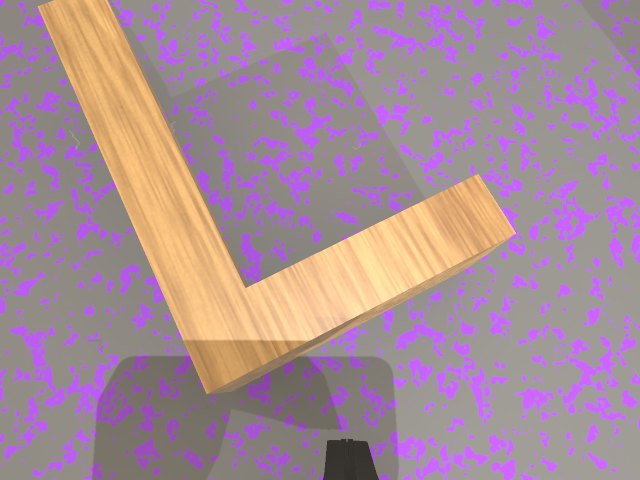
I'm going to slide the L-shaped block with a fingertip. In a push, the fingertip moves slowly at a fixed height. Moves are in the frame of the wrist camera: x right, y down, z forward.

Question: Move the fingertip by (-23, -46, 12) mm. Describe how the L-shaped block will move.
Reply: It slides along with almost no turn.

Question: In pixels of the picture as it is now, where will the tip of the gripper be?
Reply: (258, 257)

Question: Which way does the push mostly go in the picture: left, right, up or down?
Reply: up

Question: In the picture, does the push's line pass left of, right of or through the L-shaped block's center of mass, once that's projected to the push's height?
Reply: Through it

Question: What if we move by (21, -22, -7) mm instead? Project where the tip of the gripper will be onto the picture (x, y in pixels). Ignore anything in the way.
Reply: (441, 364)

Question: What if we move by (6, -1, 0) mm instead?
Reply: (370, 448)
